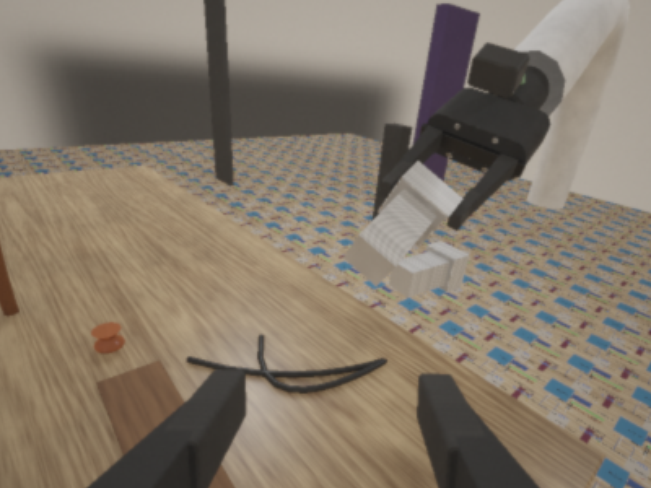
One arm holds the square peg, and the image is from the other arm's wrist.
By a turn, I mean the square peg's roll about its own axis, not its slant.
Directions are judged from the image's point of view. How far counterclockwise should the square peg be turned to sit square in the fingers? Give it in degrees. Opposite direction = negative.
+20.9

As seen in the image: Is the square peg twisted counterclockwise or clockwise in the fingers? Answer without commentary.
Clockwise
